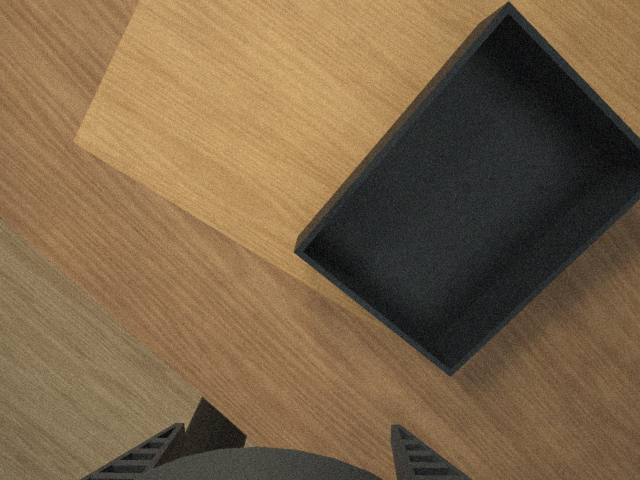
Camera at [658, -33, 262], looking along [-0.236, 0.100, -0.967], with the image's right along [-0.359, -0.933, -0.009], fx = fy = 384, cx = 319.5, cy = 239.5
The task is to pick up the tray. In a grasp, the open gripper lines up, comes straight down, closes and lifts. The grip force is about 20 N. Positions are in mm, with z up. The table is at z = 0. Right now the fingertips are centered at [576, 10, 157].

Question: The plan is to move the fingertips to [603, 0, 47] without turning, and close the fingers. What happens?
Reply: The fingers miss it, and close on air.

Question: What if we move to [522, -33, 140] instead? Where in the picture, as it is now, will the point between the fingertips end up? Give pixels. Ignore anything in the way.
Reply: [448, 477]

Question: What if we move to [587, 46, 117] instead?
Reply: [210, 367]

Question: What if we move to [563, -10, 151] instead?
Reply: [360, 433]

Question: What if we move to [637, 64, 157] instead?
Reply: [45, 325]

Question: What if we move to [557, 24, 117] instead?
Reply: [283, 408]

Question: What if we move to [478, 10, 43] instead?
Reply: [358, 420]

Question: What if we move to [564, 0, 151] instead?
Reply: [330, 438]
